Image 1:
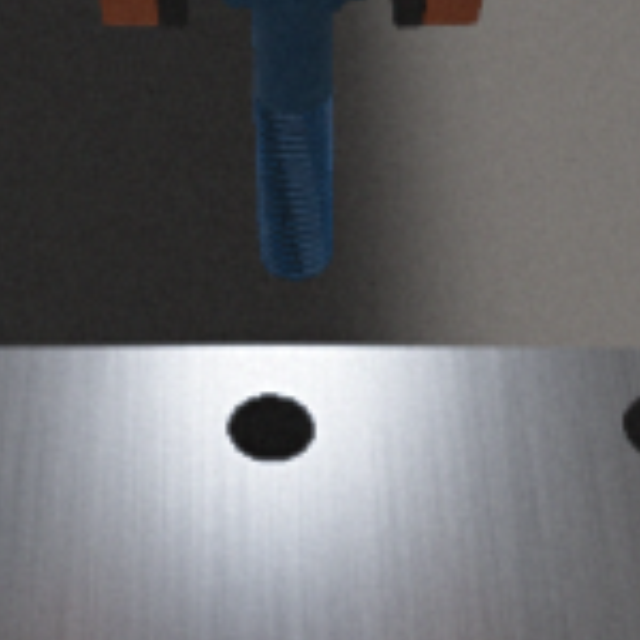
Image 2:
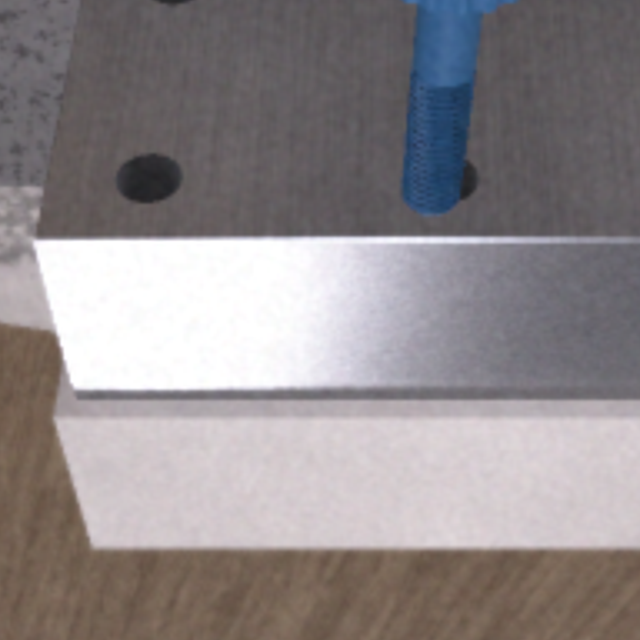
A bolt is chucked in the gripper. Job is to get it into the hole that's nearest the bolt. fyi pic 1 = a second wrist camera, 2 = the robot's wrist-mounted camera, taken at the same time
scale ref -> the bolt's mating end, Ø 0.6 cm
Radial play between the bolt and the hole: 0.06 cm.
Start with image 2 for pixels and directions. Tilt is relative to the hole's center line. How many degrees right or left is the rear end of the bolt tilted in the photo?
2.7° right.
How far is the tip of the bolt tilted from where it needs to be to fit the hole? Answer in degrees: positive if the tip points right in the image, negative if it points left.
-2.7°
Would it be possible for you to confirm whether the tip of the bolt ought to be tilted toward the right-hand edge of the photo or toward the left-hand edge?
It ought to be tilted toward the right-hand edge.
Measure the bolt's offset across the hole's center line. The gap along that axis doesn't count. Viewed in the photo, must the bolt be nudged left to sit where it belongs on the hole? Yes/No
No
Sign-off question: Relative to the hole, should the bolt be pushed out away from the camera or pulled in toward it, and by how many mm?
Out away from the camera, 11 mm
